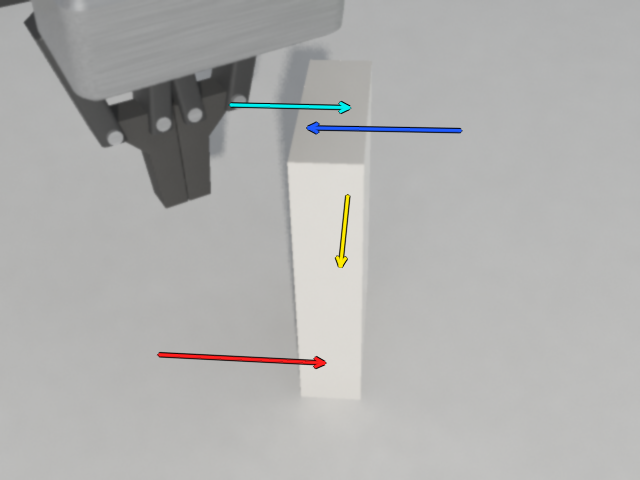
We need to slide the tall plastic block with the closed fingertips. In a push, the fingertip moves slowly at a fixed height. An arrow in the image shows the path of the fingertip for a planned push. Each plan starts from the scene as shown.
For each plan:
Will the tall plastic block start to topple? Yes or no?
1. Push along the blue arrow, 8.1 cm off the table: Yes
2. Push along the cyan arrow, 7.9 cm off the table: Yes
